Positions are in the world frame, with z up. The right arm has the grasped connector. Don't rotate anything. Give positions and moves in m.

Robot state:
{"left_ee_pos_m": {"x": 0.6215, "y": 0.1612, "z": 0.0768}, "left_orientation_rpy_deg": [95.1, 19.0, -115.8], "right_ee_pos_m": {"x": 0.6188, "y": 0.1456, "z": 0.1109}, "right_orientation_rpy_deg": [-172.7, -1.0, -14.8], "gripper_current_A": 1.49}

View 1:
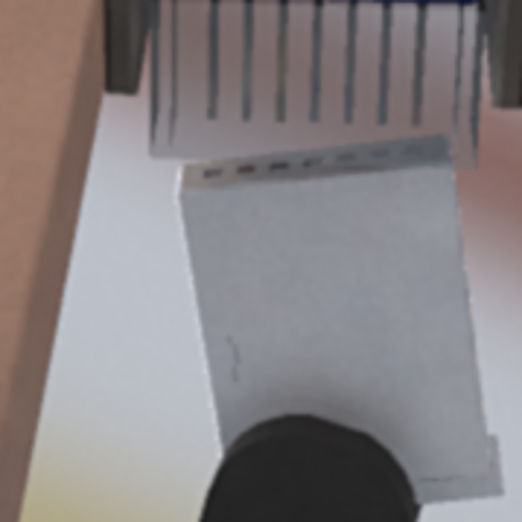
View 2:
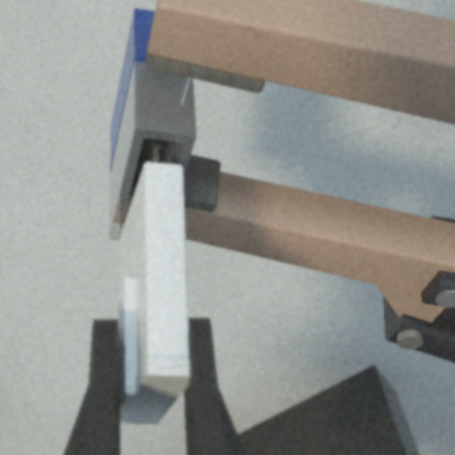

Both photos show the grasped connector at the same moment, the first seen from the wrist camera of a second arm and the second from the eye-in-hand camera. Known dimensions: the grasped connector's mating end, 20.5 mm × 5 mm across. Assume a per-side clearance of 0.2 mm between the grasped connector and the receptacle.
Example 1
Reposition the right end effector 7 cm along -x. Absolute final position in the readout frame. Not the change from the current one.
{"x": 0.5488, "y": 0.1456, "z": 0.1109}
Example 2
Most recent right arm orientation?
[-172.7, -1.0, -14.8]
